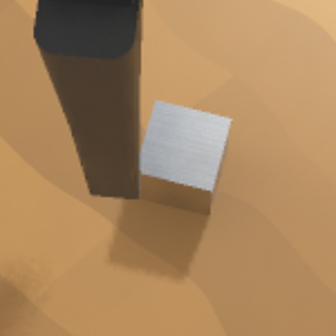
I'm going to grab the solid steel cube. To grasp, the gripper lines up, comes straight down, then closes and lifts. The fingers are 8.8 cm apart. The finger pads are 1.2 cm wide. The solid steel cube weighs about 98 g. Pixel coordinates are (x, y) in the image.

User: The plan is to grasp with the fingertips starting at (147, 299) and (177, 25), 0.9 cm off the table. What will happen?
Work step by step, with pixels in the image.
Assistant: Way in: clear.
The fingers overlap it by 1.4 cm from their tips.
Width at the pads: 2.4 cm
Once gripped, the pads press on it about 5° from head-on.
Weight: about 98 g
Center of mass: (182, 158), 0.7 cm horizontally from the middle of where it's gripped
The pads can hold that.
Answer: It's held firmly, and lifts cleanly.
